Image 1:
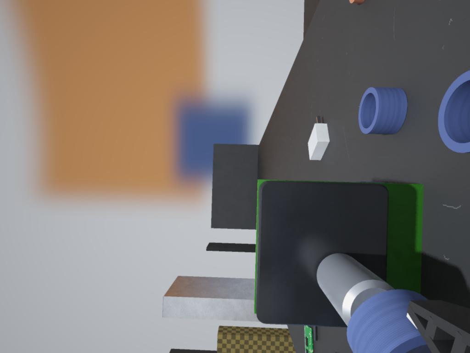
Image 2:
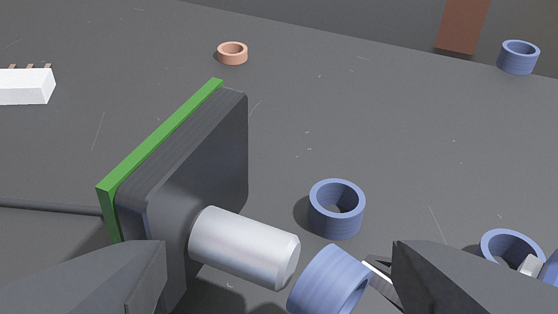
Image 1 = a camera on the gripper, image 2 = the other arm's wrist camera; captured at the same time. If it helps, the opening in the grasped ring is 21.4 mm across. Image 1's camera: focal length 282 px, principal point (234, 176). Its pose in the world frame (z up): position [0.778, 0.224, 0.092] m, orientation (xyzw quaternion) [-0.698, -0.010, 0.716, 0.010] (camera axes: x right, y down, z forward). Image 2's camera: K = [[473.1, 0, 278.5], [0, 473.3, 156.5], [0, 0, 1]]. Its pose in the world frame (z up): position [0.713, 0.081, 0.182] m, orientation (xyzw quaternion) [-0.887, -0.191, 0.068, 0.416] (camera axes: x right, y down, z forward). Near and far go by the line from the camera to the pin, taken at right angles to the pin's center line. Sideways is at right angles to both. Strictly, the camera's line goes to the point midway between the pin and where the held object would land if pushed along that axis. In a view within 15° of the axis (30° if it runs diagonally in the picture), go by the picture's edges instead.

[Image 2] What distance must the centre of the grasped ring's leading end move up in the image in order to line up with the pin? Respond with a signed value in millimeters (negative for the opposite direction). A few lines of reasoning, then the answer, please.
Leading end at (310, 276), pin at (292, 265)
Gap along the axis ≈ 7.4 mm
Pushed straight on, it lands at (291, 269)
Its miss has a component of 3.7 px down in the image
Scale that way ≈ 2.9 px/mm
Offset = 3.7 / 2.9 = 1.3 mm
So: 1.3
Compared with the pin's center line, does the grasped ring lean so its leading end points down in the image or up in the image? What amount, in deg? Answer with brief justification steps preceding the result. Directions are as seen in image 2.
Leading end at (310, 276)
10 mm back along its center line: (334, 294)
If it were straight, that would be at (338, 287)
The difference has a component of 8.2 px down in the image
At about 3.01 px/mm, that's 8.2 / 3.01 = 2.7 mm
Its back end leans asin(2.7 / 10) = 16° that way, so its leading end points up in the image
So: Up, 16°
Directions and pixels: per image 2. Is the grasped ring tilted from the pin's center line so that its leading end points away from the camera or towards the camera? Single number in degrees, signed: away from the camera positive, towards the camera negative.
5
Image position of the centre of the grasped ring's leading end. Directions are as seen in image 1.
(390, 326)
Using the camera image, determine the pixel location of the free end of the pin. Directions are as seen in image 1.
(375, 312)
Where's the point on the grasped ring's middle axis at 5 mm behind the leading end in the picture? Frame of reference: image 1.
(400, 339)
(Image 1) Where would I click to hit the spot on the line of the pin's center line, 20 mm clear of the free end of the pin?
(410, 348)
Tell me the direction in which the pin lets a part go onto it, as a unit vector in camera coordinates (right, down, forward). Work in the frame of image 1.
[0.03, 0.00, 1.00]
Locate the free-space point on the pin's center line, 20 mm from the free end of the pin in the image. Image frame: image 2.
(346, 286)
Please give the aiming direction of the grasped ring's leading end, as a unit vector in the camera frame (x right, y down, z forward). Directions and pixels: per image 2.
[-0.77, -0.50, 0.41]
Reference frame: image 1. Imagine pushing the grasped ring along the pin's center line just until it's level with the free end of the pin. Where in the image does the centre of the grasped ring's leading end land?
(378, 315)
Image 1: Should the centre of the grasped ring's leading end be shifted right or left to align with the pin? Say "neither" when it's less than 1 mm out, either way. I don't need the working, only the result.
neither
